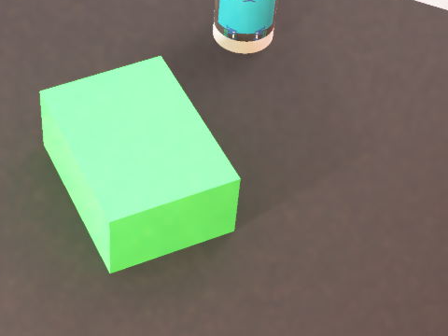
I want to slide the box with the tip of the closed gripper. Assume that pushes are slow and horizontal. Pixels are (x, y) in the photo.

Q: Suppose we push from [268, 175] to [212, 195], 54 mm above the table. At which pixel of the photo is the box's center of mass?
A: [136, 160]

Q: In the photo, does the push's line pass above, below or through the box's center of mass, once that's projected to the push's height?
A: Below it

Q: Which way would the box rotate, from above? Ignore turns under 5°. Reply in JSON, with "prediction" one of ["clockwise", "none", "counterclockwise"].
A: {"prediction": "clockwise"}
